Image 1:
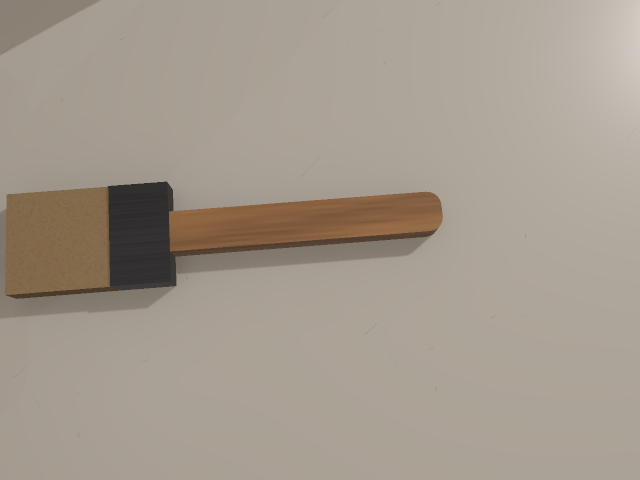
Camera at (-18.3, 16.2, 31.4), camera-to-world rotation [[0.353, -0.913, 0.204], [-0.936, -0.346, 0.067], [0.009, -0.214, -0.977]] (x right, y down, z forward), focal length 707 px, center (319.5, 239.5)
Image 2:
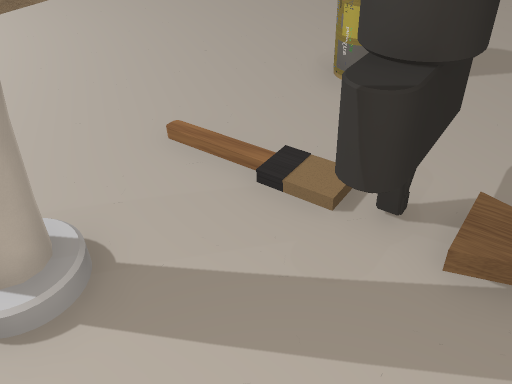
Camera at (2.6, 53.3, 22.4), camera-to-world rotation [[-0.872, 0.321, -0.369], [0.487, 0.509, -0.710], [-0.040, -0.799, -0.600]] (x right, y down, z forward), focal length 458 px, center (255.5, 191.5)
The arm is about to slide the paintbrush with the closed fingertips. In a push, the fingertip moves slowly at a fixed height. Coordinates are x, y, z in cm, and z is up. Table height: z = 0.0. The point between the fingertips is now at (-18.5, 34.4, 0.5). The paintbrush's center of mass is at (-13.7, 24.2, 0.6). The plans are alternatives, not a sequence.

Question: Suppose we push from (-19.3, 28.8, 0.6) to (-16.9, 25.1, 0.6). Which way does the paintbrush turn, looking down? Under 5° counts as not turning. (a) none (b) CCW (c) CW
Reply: a

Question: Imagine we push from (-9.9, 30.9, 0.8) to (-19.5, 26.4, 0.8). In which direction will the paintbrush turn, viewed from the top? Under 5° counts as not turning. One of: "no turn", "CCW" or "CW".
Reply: CCW

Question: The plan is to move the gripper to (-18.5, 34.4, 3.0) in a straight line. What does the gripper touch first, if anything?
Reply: Nothing
